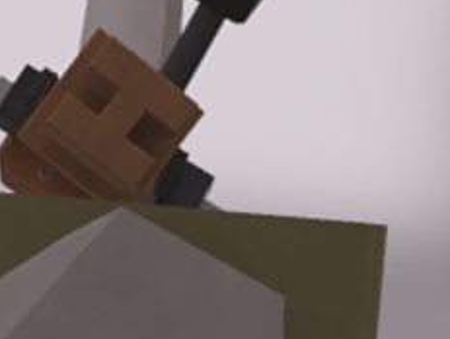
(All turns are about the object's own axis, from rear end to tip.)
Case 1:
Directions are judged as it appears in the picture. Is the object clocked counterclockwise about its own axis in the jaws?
No
